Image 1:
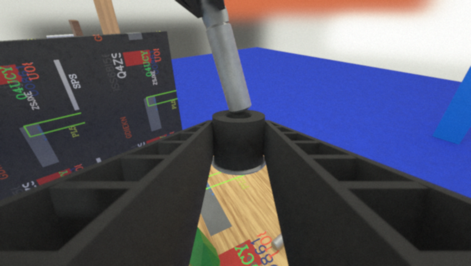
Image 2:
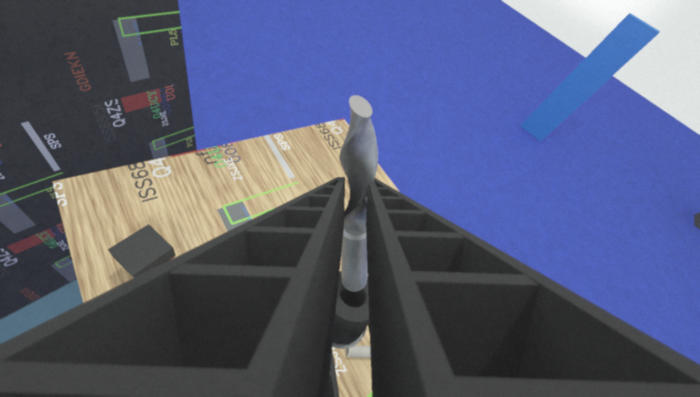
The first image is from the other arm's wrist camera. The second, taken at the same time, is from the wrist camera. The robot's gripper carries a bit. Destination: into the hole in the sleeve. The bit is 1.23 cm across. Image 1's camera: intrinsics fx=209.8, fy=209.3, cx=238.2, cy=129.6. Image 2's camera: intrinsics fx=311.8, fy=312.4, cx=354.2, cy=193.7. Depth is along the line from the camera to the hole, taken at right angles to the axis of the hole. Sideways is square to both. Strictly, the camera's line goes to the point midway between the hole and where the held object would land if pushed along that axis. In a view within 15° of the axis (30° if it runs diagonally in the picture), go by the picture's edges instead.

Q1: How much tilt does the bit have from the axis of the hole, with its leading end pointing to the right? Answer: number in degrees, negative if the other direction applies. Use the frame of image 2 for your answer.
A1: 12
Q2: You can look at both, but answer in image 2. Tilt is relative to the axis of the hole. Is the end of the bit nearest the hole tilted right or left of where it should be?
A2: right
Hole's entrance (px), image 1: (238, 115)
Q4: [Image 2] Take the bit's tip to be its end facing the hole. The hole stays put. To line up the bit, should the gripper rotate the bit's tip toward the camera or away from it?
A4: Rotate the tip 9° toward the camera.
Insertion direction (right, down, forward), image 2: [-0.28, 0.72, 0.64]
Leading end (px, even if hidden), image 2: (354, 280)
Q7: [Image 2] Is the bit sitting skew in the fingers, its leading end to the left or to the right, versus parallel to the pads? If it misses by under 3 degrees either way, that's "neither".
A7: neither
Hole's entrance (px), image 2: (353, 294)
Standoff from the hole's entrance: 0.001 m
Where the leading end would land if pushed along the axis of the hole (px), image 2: (353, 282)
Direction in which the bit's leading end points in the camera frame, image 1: [0.26, 0.91, 0.32]
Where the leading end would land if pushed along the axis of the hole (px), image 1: (240, 112)
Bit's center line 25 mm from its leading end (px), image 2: (355, 251)
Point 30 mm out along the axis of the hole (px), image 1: (238, 52)
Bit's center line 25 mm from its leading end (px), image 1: (227, 62)
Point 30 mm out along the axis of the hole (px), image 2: (373, 256)
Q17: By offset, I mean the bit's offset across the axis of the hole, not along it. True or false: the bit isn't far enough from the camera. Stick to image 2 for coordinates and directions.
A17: False
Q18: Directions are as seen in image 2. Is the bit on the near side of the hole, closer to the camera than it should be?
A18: No
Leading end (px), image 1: (240, 109)
